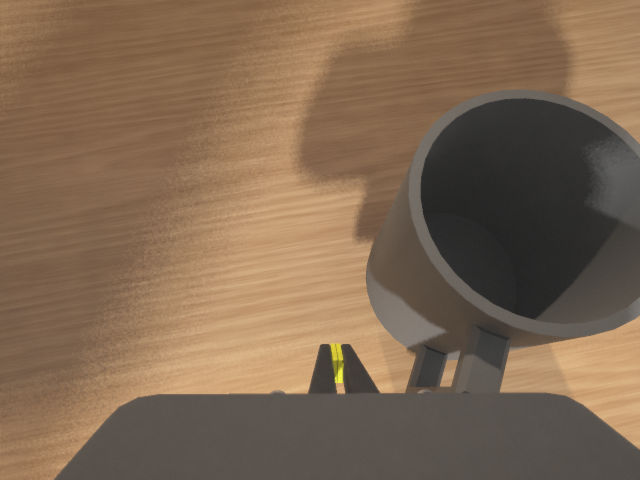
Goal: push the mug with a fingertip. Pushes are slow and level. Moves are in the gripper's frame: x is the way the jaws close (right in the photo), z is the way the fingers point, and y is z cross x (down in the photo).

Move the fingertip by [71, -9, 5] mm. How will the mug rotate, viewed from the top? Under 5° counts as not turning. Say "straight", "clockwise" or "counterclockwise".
counterclockwise
